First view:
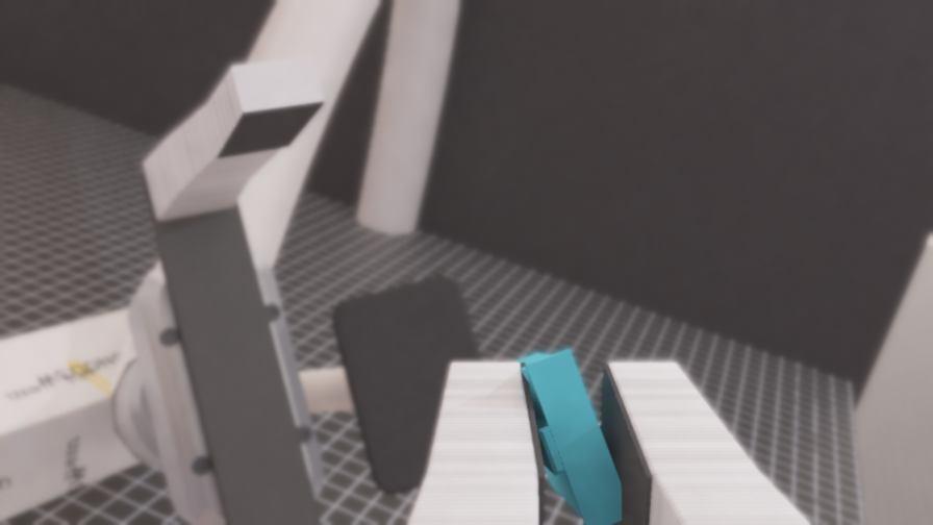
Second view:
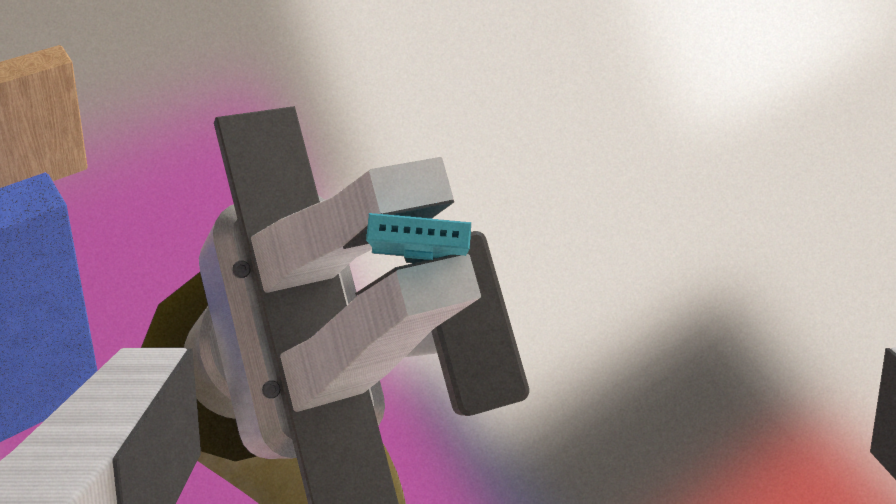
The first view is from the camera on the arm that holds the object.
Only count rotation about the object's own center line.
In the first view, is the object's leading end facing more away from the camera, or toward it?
Away
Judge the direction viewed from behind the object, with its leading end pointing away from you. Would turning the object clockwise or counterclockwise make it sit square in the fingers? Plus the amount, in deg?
Clockwise, 20°
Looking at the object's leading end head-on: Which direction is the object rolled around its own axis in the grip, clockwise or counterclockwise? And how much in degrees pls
Clockwise, 20°
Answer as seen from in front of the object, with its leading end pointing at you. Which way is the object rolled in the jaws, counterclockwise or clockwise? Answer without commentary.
Clockwise
